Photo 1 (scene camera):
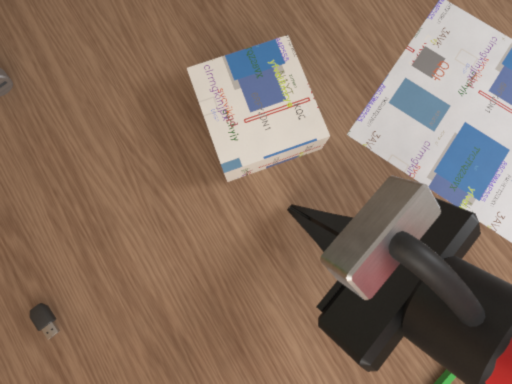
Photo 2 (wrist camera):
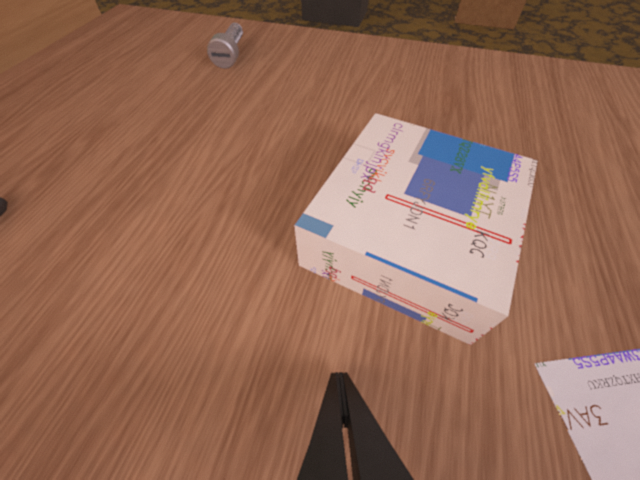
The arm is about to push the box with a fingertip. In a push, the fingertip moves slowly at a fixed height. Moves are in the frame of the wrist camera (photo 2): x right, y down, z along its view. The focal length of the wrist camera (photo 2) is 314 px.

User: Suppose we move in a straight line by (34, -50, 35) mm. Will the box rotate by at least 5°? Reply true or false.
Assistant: false

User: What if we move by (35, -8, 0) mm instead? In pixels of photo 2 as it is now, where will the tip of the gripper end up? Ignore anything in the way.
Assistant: (407, 361)
